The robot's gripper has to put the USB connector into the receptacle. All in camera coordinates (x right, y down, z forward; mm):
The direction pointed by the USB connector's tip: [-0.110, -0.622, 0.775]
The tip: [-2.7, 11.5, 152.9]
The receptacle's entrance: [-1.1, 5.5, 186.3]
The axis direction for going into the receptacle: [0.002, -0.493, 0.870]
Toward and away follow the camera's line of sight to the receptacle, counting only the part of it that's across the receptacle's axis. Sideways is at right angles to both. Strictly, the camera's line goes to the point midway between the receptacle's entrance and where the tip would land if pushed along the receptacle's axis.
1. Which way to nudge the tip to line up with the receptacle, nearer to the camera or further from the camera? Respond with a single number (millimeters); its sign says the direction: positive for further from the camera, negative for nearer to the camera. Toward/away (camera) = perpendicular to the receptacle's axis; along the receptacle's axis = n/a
11.2
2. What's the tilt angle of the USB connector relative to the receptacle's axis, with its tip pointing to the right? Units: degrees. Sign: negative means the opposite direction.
-6.6
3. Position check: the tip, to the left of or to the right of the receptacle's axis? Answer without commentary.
left
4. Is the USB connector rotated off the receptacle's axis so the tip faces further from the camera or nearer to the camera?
nearer
